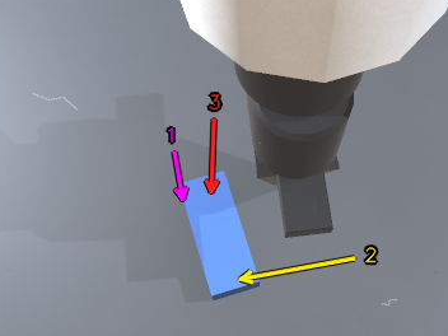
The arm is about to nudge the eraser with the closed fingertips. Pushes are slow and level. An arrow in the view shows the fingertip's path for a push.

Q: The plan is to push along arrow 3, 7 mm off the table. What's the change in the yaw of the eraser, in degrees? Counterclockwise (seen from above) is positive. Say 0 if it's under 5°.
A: 0
